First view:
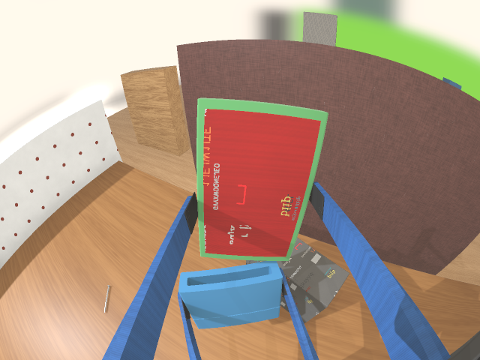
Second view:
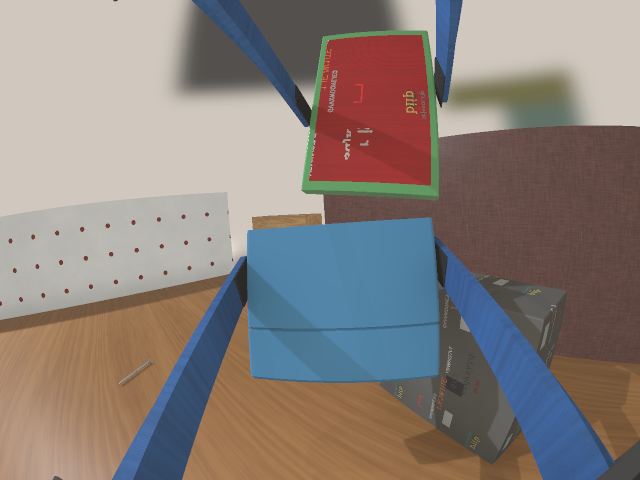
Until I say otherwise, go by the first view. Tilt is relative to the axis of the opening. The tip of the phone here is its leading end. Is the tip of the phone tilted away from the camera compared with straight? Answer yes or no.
yes

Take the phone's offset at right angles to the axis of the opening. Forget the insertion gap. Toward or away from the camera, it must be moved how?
Toward the camera

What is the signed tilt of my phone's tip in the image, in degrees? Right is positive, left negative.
-9°

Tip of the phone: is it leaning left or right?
Left.

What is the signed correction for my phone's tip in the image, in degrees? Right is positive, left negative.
9°

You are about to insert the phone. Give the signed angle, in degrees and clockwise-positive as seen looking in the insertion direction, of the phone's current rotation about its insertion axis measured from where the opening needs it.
+8°

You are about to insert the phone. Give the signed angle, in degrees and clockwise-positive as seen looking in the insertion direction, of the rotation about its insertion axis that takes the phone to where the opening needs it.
-8°

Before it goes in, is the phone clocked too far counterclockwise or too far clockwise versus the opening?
clockwise

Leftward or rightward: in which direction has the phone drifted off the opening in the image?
Rightward

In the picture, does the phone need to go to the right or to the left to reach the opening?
It needs to go to the left.
